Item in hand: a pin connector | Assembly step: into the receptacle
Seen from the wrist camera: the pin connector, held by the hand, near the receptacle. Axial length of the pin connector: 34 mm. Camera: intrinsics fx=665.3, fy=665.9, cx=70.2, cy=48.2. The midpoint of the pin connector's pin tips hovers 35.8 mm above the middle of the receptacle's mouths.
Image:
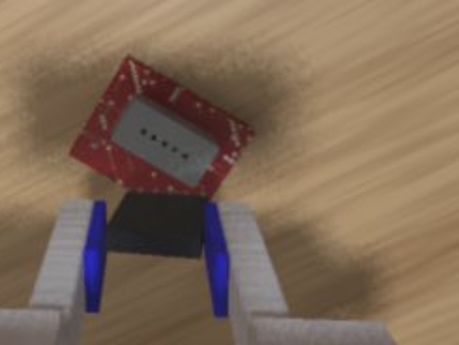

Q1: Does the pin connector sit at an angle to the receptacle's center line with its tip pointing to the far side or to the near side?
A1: Far side

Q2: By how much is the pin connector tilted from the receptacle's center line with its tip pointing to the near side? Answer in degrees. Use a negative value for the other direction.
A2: -5

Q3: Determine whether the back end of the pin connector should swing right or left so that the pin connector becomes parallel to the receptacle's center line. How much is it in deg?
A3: 7° right

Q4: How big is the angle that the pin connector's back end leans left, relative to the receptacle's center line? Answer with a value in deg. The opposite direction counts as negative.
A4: +7

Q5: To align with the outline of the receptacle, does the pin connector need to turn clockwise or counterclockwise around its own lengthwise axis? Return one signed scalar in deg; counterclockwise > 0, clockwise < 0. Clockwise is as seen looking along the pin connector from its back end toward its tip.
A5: -32

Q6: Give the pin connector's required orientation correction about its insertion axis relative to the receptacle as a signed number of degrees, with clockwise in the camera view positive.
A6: 32°
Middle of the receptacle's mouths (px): x=164, y=144
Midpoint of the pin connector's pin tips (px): x=171, y=191
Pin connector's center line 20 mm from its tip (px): x=160, y=220
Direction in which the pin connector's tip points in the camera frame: [0.25, -0.09, 0.96]
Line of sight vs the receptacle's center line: 18°
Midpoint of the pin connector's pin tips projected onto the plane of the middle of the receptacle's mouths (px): x=167, y=145
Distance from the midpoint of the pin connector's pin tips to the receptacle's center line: 0.9 mm
